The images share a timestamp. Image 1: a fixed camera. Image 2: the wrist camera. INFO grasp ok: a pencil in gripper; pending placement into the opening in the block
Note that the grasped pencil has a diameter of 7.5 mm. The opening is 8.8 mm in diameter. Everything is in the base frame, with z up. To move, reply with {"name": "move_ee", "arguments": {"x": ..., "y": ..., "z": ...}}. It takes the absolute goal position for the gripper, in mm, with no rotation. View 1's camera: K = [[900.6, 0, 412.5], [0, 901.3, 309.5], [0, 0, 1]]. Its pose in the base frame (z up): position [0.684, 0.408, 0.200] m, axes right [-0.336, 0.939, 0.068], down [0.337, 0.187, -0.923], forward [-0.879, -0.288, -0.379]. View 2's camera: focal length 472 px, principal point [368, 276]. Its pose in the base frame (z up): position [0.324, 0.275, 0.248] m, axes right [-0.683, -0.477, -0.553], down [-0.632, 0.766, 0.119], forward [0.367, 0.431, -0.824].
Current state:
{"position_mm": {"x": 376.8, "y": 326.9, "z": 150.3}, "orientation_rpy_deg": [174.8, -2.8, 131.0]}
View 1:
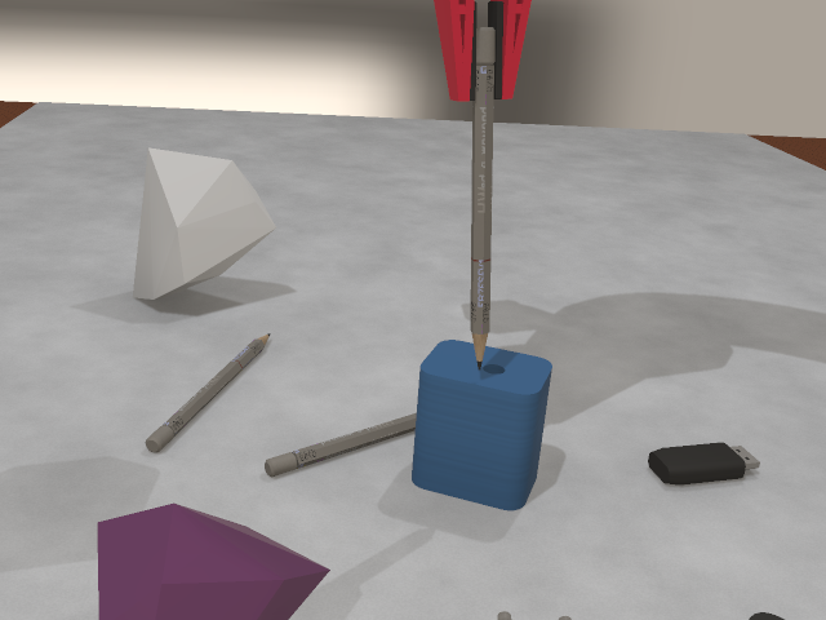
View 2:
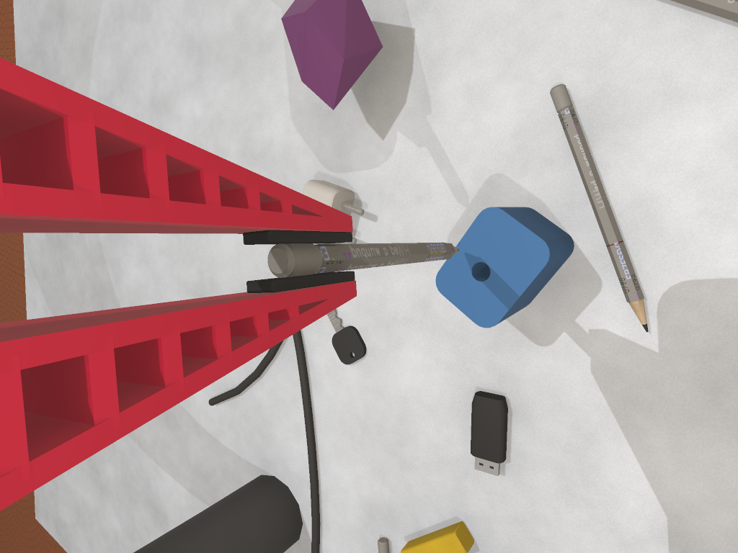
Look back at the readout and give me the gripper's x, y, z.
{"x": 376.8, "y": 326.9, "z": 150.3}
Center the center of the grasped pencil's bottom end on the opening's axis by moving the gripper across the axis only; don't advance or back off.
{"name": "move_ee", "arguments": {"x": 363.9, "y": 329.7, "z": 150.3}}
